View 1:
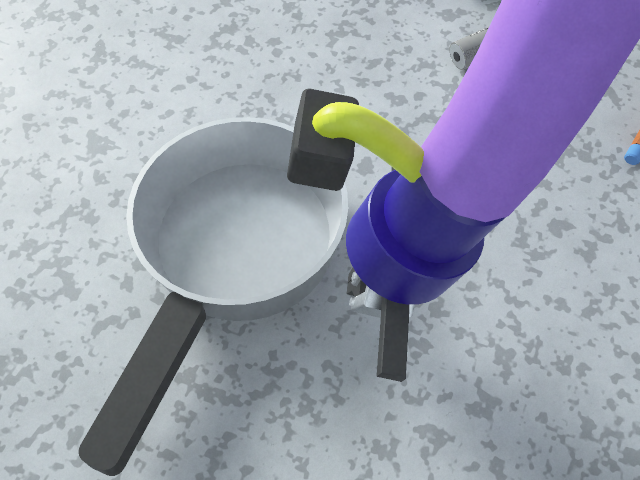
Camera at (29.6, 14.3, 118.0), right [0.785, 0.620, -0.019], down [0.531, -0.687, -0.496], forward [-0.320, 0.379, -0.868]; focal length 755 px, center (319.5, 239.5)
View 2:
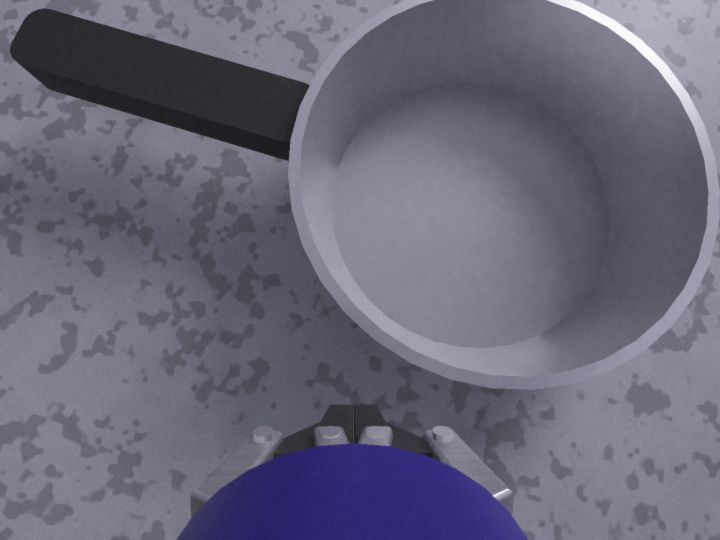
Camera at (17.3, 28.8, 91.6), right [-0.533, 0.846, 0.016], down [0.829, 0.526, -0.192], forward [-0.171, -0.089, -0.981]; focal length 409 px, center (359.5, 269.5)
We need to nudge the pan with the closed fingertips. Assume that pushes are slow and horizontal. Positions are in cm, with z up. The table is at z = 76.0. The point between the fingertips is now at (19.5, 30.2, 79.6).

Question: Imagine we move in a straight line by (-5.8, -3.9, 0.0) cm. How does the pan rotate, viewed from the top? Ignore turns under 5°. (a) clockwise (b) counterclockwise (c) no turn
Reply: a

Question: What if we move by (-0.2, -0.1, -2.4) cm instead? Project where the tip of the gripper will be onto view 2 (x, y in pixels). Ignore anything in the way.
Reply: (354, 421)
